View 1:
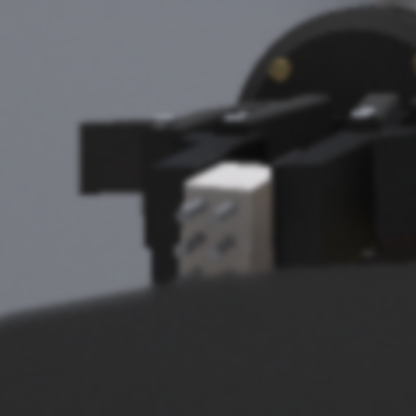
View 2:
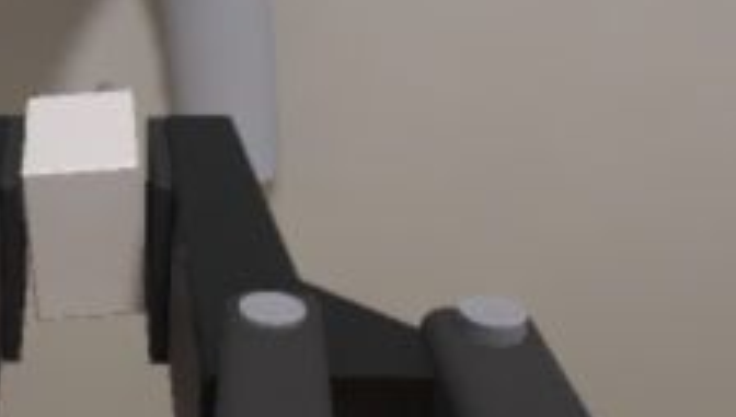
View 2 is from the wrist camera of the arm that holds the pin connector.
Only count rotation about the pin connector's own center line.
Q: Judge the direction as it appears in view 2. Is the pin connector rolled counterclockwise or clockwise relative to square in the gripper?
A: counterclockwise
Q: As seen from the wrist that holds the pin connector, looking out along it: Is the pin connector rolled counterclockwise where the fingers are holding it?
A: yes
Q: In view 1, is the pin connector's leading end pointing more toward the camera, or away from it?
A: toward
